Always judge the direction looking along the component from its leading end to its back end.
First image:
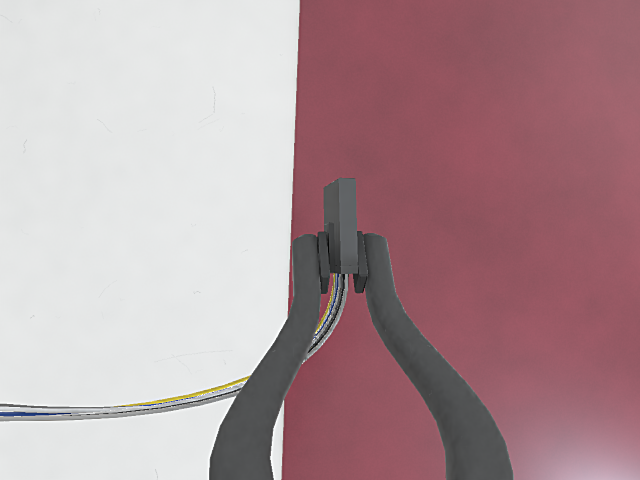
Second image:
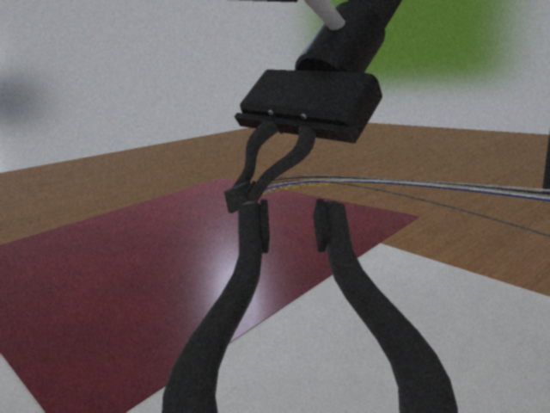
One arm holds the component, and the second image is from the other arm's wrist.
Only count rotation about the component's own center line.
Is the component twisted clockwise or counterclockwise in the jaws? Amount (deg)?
Counterclockwise, 8°
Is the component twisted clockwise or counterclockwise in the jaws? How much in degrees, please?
Counterclockwise, 8°
